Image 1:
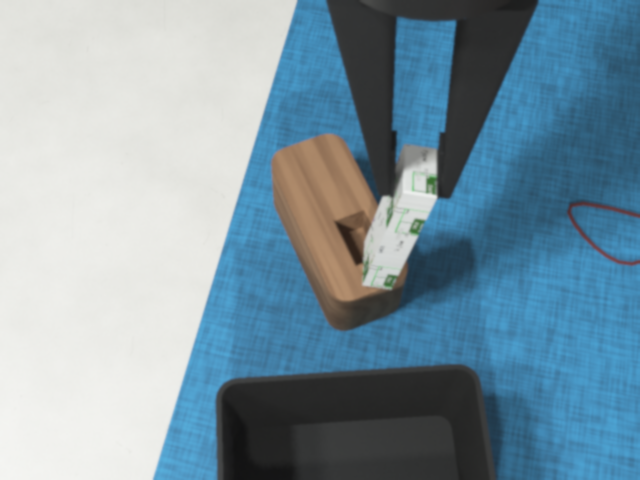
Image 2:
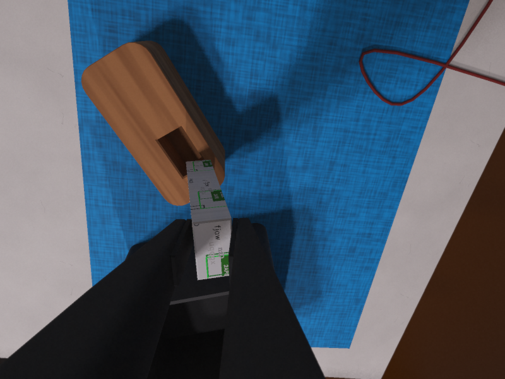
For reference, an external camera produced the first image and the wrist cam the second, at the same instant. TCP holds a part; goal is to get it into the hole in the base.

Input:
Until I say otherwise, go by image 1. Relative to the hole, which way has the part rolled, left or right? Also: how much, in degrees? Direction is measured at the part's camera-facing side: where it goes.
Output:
Left, 28°
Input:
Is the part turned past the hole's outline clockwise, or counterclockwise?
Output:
clockwise
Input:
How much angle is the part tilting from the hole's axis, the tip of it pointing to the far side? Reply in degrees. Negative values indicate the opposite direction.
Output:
-5
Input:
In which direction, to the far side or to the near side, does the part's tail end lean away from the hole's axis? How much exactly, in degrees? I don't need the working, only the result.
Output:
Far side, 5°
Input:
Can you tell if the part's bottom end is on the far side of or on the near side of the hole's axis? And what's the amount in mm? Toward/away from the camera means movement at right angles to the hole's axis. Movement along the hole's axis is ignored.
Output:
Near side, 16.6 mm
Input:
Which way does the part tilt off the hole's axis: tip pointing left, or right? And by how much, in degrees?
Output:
Left, 8°
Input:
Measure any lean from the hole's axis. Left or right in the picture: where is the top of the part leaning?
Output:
Right
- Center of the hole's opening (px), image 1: [360, 236]
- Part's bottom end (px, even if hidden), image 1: [377, 265]
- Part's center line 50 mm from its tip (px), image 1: [400, 214]
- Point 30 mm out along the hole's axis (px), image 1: [363, 208]
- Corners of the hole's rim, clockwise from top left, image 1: [334, 220], [364, 209], [386, 252], [356, 264]
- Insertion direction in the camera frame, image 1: [-0.01, 0.45, 0.89]
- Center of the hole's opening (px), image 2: [182, 152]
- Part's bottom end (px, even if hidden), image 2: [199, 180]
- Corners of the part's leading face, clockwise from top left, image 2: [187, 162], [209, 160], [212, 197], [190, 199]
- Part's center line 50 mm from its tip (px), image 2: [206, 212]
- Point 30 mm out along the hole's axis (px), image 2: [175, 170]
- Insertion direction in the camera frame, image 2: [-0.07, -0.42, 0.91]
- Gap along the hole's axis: 2.9 mm
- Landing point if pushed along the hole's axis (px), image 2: [200, 178]
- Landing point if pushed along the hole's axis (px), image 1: [377, 268]
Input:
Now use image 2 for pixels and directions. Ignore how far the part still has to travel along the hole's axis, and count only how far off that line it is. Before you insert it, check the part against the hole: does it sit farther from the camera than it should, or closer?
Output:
Farther
